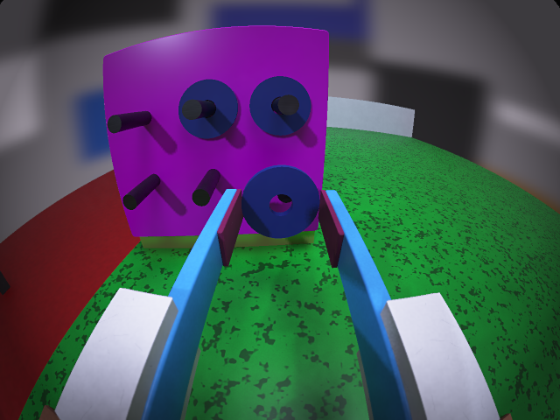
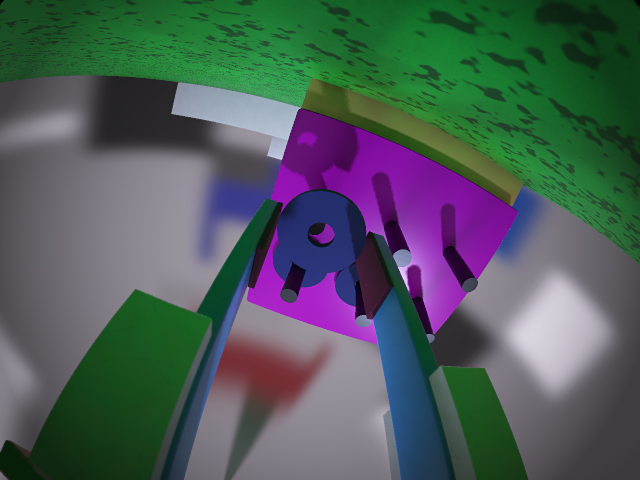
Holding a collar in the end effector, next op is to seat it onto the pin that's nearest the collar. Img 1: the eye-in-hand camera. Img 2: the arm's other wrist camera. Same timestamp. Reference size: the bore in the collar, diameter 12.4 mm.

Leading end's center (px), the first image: (280, 202)
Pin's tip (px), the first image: (286, 194)
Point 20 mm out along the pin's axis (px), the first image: (292, 210)
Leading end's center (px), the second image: (321, 231)
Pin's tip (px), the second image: (314, 225)
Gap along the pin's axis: 7.0 mm
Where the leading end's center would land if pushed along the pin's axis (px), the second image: (323, 225)
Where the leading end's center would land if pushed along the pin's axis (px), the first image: (279, 196)
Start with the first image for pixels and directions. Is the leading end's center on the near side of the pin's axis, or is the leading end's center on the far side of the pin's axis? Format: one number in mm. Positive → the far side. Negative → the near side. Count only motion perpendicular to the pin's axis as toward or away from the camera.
0.2
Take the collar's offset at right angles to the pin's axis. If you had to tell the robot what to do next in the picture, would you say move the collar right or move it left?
I'd say move it right.
